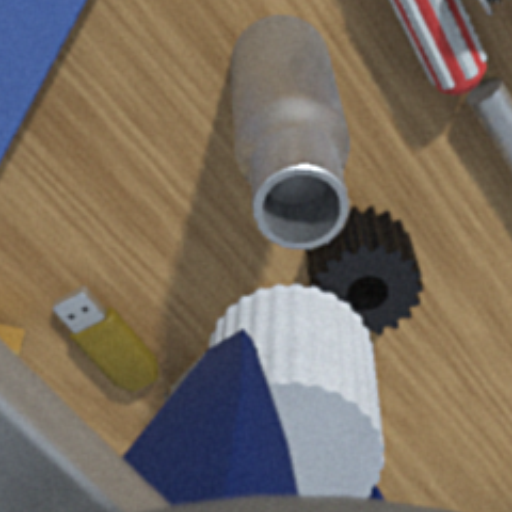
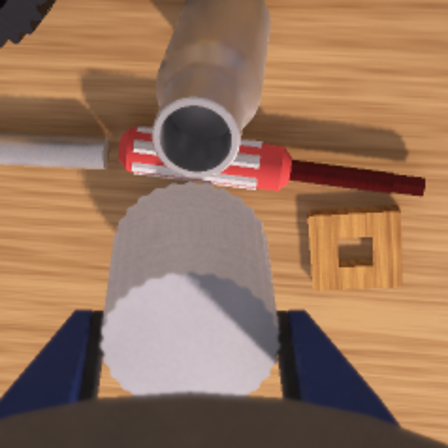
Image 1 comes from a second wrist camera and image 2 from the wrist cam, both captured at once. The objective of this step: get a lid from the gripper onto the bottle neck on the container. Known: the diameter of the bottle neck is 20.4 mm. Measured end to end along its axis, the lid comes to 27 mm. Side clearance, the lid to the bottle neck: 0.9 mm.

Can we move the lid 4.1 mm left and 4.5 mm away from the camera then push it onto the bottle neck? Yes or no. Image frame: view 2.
No. Swing the lid's back end 7 degrees left, pivoting on its leading end. Then make that move, and push it straight on.
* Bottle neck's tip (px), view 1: (301, 209)
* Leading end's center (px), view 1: (290, 356)
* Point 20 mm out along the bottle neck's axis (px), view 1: (309, 261)
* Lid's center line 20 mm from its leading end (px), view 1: (289, 428)
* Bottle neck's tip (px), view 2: (195, 139)
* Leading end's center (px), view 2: (190, 250)
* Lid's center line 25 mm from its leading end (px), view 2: (190, 337)
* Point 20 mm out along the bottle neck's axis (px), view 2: (184, 181)
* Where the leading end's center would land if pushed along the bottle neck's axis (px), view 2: (217, 126)
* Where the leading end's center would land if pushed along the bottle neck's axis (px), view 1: (274, 202)
